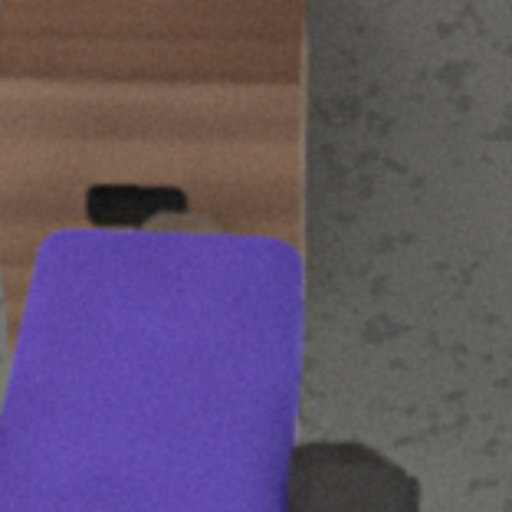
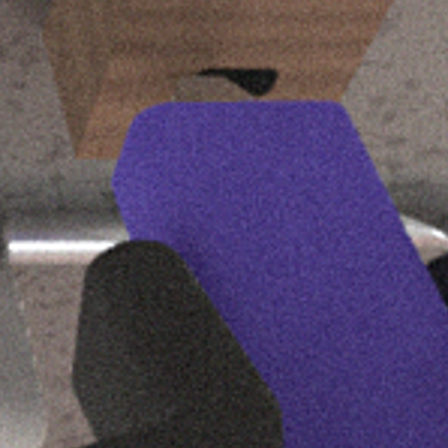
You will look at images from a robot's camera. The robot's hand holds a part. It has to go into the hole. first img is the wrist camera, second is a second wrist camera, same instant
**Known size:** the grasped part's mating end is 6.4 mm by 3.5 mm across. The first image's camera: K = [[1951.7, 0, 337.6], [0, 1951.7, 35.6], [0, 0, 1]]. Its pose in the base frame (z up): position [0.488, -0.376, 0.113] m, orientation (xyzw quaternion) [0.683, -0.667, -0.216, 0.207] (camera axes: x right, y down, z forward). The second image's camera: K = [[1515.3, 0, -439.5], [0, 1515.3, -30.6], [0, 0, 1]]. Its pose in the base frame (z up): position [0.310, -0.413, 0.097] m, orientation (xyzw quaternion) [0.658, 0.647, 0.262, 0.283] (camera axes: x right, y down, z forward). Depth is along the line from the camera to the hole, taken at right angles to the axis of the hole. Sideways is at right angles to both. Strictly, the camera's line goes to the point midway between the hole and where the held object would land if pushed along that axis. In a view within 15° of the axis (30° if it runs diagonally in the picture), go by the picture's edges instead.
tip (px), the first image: (184, 224)
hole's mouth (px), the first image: (136, 206)
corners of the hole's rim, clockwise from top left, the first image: (83, 183), (187, 185), (189, 230), (86, 227)
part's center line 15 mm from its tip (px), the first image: (158, 397)
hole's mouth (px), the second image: (233, 83)
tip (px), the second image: (199, 85)
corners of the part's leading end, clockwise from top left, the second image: (178, 77), (227, 76), (220, 93), (172, 94)
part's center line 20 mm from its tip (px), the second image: (284, 290)
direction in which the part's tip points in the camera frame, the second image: [0.00, -0.68, 0.73]
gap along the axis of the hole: 0.9 mm
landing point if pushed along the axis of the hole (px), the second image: (196, 77)
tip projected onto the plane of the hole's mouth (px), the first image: (185, 216)

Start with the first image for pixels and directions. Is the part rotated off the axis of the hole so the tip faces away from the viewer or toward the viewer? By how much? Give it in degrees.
toward, 3 degrees

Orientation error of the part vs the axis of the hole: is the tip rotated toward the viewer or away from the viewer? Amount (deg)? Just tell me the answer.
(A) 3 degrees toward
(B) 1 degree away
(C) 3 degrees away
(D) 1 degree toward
A

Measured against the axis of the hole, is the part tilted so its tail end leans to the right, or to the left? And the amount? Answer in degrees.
left, 1 degree

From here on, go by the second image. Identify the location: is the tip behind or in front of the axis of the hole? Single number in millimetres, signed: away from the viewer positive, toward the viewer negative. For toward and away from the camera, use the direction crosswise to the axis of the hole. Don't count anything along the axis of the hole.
-2.1
